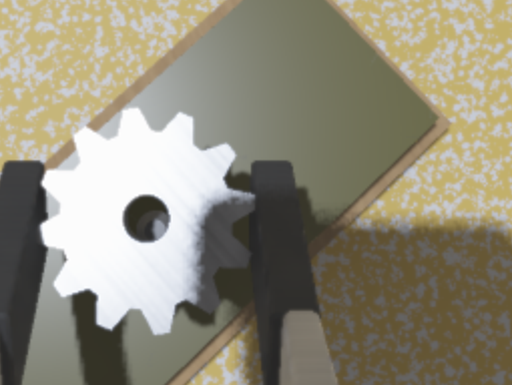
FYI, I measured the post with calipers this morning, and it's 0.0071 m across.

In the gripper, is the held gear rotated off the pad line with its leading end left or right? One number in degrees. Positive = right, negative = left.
0
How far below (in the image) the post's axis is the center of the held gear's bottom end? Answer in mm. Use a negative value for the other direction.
-2.5
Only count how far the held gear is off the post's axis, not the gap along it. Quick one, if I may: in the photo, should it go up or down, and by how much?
Down, 2.5 mm
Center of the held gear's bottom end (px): x=149, y=217
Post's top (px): x=155, y=230
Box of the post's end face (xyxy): [144, 219, 165, 241]
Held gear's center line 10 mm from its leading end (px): x=147, y=218
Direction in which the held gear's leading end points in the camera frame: [0.00, 0.23, 0.97]
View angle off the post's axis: 2°
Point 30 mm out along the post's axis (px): x=150, y=235
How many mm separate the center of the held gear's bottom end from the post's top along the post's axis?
Can't tell exactly when looking along the axis: probably 0 to 13 mm. A look from the side would settle it.
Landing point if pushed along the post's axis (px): x=150, y=216
